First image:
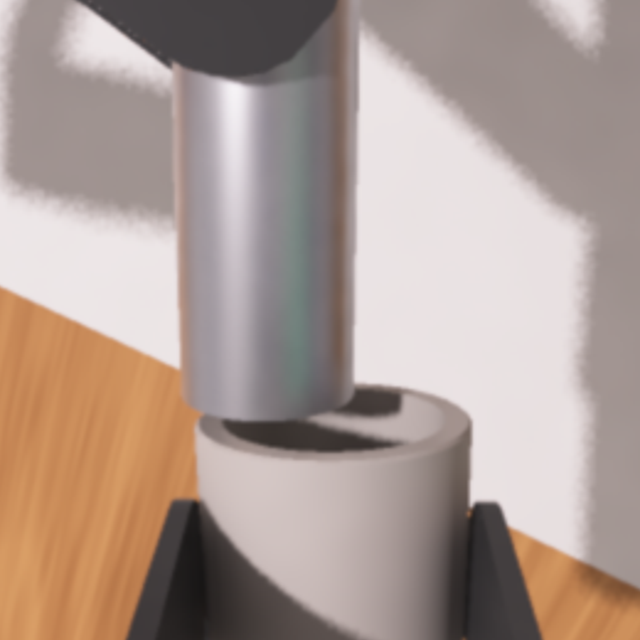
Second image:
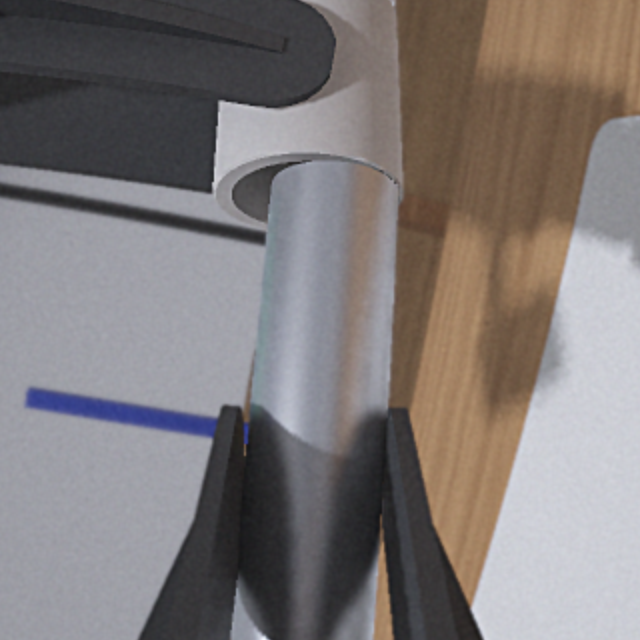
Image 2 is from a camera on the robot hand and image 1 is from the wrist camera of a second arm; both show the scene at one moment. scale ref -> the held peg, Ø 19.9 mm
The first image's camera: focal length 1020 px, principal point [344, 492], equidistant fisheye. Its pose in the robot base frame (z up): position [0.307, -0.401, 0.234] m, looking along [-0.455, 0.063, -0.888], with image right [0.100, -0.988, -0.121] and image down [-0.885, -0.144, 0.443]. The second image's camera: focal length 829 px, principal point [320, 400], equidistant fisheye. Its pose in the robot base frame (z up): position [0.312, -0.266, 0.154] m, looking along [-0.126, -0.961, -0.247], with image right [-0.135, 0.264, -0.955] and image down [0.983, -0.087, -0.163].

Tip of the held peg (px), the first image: [267, 391]
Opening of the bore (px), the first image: [333, 416]
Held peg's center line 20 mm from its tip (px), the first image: [266, 219]
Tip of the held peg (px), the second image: [334, 190]
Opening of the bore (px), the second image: [307, 198]
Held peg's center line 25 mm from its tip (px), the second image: [323, 344]
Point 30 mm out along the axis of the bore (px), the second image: [305, 374]
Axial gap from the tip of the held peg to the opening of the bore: 2 mm
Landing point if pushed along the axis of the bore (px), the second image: [335, 178]
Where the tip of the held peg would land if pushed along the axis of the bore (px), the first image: [268, 409]
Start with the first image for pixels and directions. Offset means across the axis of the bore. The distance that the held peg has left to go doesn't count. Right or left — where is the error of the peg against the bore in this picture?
Left
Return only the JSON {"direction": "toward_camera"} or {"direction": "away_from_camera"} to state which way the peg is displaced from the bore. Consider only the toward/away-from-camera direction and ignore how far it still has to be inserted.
{"direction": "away_from_camera"}
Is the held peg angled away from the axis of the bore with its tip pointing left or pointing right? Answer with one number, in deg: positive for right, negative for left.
-1
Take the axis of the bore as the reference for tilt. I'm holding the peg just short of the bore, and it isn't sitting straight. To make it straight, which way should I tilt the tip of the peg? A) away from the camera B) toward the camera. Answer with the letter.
B
